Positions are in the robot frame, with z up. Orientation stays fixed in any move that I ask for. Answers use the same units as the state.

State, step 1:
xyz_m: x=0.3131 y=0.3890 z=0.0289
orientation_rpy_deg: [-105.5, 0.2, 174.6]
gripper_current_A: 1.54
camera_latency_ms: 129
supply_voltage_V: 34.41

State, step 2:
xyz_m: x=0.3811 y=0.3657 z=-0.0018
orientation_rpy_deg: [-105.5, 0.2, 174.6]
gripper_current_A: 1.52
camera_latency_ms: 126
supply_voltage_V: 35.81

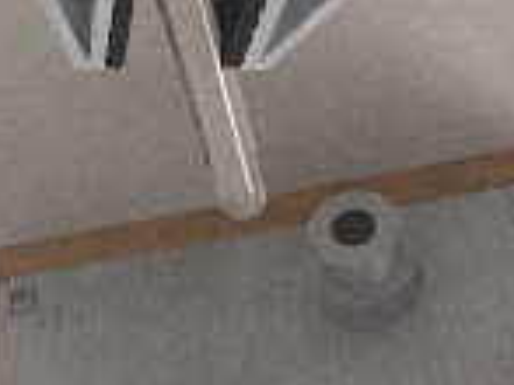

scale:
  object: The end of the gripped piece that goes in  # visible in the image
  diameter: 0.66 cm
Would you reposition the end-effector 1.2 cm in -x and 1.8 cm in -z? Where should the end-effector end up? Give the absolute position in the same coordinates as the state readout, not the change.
x=0.3691 y=0.3657 z=-0.0198
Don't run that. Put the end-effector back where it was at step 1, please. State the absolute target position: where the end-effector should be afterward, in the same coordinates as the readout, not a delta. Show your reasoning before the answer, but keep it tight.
Now at x=0.3811 y=0.3657 z=-0.0018
Move by x=-0.0680 y=0.0233 z=0.0307
x: 0.3811 - 0.0680 = 0.3131
y: 0.3657 + 0.0233 = 0.3890
z: -0.0018 + 0.0307 = 0.0289
Final answer: x=0.3131 y=0.3890 z=0.0289
